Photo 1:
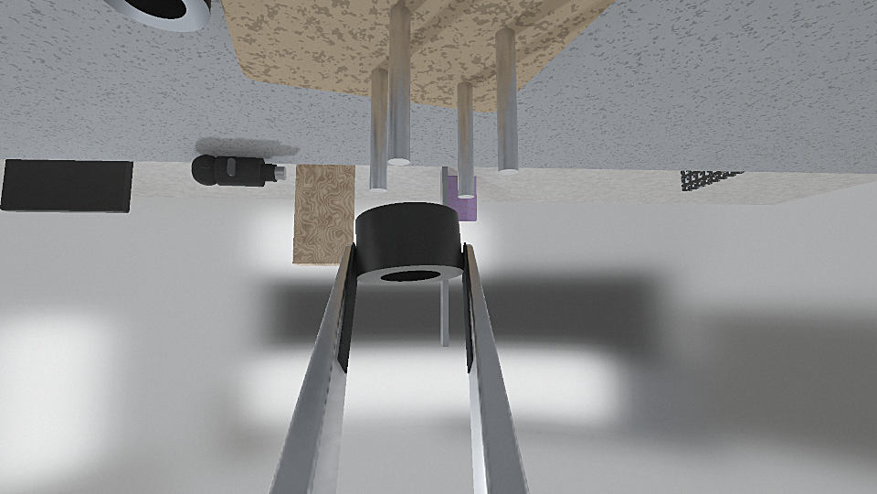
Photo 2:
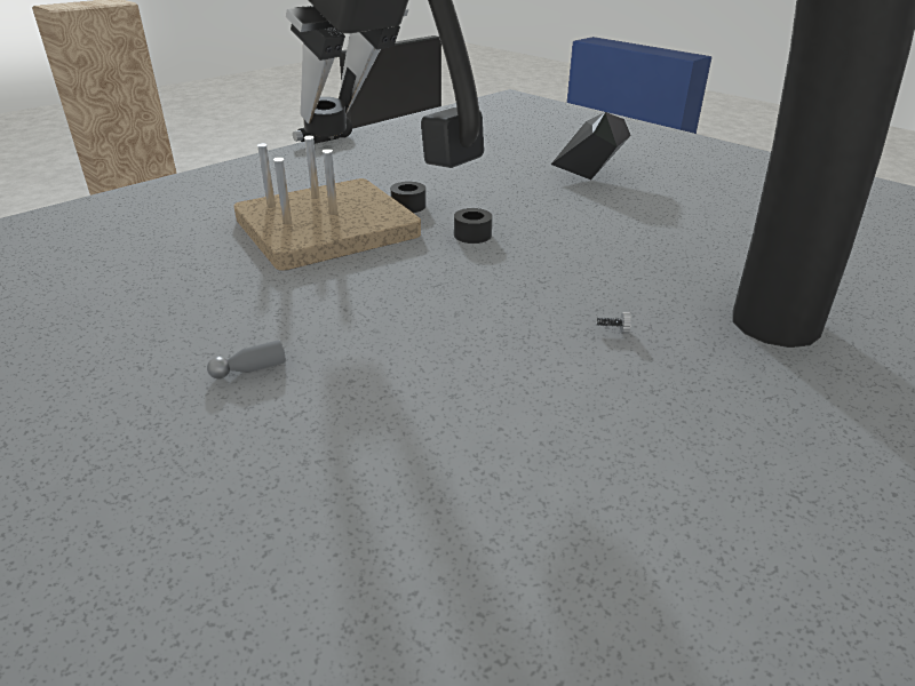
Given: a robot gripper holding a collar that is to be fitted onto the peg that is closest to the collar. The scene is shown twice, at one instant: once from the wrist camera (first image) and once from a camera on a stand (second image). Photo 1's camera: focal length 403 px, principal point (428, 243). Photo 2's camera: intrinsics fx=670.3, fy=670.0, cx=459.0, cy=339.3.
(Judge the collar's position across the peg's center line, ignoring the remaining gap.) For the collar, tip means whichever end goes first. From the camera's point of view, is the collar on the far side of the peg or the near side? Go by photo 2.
The near side
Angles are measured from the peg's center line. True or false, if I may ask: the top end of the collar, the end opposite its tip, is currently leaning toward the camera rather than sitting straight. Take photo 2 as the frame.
True
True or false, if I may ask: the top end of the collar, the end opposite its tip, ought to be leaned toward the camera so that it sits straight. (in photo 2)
False
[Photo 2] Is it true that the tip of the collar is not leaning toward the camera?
Yes
